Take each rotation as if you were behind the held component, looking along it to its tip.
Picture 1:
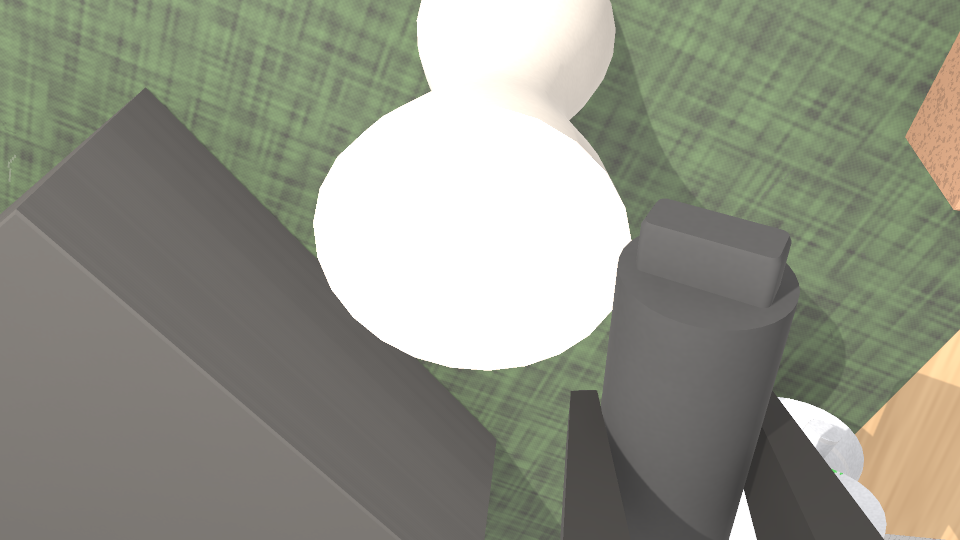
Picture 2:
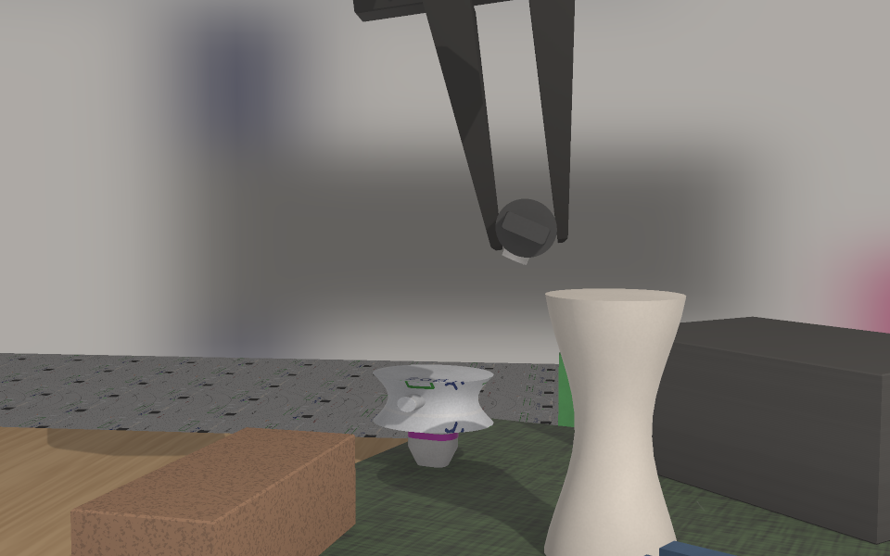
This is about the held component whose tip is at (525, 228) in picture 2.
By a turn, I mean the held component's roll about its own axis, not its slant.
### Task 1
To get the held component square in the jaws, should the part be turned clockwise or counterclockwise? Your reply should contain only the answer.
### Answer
Clockwise

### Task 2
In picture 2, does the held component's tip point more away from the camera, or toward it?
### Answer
Toward
